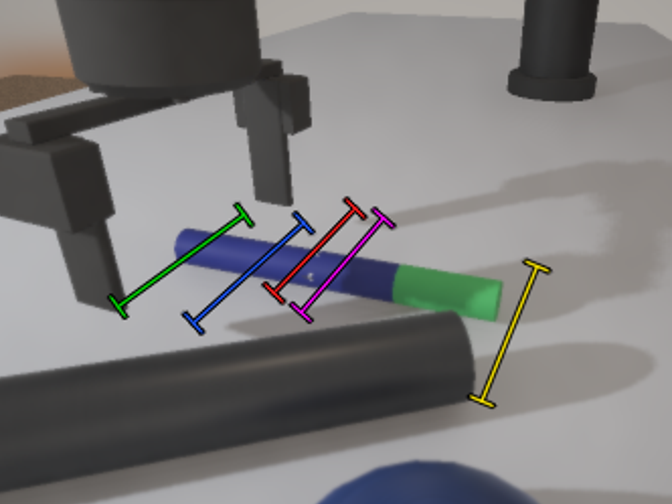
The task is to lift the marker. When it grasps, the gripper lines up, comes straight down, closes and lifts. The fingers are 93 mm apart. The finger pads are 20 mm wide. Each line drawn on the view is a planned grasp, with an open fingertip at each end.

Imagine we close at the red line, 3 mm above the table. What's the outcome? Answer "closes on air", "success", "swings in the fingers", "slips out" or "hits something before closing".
success
